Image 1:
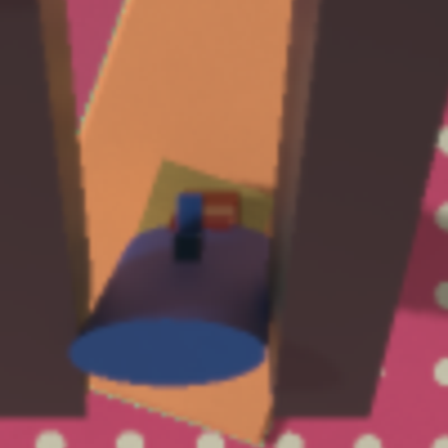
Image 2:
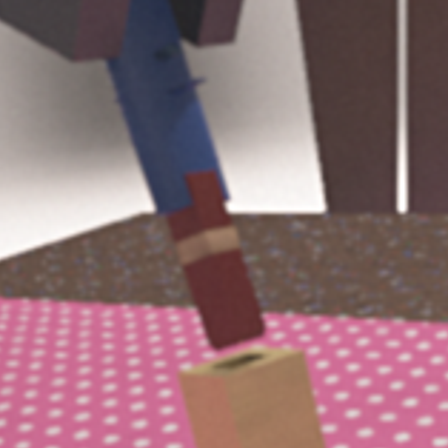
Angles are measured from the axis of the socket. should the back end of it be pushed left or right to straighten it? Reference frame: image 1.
right
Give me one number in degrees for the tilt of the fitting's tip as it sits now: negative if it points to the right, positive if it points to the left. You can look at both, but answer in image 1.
-4.2°
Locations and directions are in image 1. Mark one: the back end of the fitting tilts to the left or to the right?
left
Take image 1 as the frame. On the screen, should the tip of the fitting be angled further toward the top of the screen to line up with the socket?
No
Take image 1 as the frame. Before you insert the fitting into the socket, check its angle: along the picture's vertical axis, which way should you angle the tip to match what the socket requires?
Down
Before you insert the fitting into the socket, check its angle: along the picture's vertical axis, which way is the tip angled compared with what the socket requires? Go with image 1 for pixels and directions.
Up
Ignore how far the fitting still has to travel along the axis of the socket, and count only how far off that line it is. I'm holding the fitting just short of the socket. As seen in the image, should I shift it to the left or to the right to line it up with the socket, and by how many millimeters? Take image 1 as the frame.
To the left, 1.0 mm
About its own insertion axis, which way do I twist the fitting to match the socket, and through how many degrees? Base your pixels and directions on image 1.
Clockwise, through 19.7 degrees.
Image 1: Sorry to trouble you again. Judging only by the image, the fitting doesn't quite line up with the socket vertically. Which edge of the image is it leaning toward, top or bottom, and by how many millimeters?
Top, 1.6 mm
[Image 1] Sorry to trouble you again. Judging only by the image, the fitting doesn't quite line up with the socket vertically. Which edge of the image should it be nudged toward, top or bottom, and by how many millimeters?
Bottom, 1.6 mm
